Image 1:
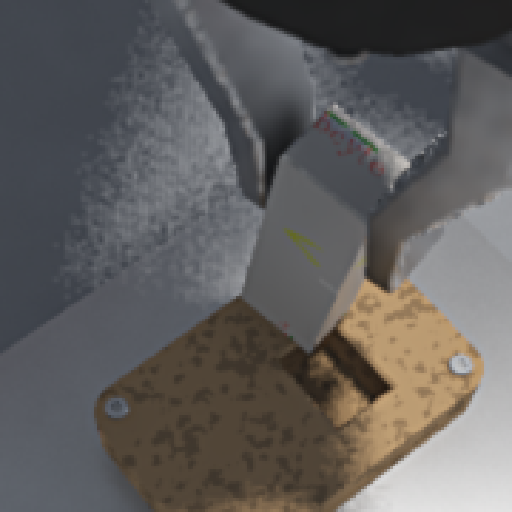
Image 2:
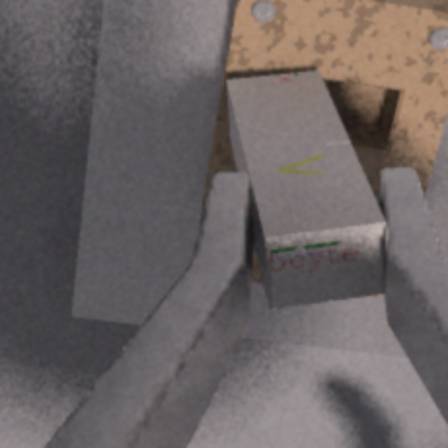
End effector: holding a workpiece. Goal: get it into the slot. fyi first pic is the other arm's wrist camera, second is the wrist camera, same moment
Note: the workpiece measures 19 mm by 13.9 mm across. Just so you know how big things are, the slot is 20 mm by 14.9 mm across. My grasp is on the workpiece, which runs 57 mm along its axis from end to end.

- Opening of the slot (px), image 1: (334, 372)
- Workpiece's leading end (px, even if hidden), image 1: (294, 303)
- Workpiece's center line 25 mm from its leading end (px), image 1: (316, 250)
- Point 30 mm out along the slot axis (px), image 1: (347, 302)
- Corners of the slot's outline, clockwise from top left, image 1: (277, 358), (331, 319), (393, 386), (338, 427)
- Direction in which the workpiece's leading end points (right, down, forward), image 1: [-0.07, 0.27, 0.96]
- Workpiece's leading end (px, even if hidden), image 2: (273, 104)
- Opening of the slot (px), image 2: (347, 116)
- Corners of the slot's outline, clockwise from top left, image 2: (307, 78), (401, 92), (386, 152), (295, 139)
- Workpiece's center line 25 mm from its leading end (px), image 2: (293, 165)
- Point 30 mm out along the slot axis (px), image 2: (358, 193)
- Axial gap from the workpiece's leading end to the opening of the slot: 3.9 mm
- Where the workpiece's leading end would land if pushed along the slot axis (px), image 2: (273, 95)
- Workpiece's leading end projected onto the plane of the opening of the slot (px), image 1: (293, 312)
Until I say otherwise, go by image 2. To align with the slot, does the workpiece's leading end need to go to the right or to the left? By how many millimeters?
15.3 mm right
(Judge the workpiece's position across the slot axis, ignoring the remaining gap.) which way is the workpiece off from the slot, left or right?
left
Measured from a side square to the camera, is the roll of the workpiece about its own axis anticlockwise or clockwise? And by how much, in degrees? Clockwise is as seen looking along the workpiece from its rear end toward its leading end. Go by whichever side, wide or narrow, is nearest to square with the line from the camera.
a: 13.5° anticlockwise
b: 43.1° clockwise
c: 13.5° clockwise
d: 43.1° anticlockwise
c
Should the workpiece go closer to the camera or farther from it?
Farther
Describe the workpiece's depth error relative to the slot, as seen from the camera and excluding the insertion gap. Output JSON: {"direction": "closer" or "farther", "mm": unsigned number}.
{"direction": "closer", "mm": 6.3}
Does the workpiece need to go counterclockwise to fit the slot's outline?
No
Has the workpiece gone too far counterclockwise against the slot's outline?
Yes
